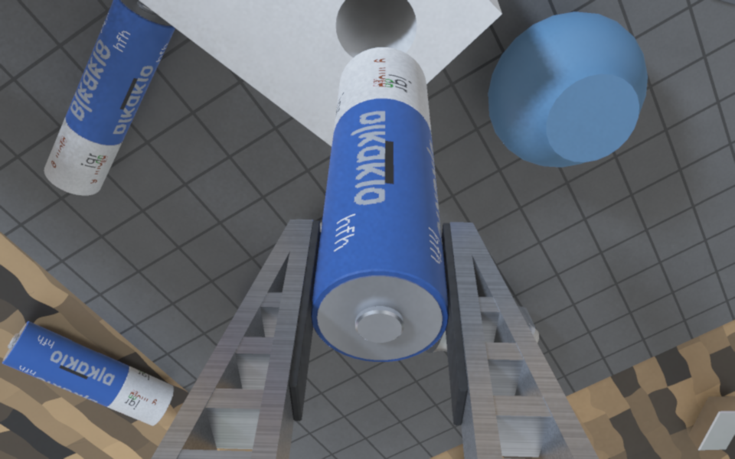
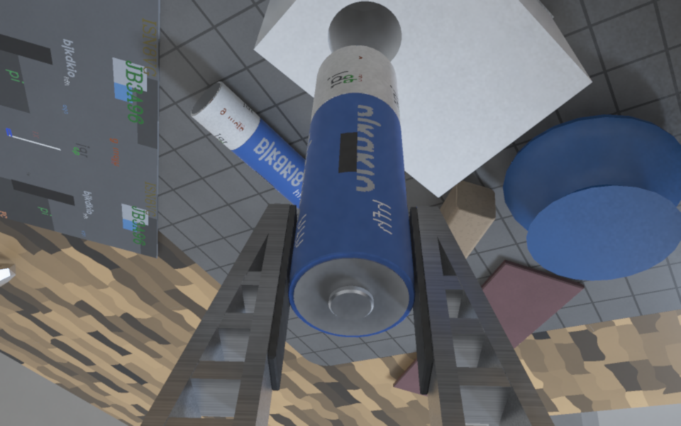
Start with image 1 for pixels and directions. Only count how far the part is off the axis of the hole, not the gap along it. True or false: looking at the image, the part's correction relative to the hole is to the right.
False
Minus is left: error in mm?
2 mm
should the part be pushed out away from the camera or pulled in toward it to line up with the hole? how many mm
pulled in toward the camera, 2 mm
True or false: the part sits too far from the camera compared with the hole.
True
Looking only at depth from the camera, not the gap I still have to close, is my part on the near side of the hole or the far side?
It's on the far side.
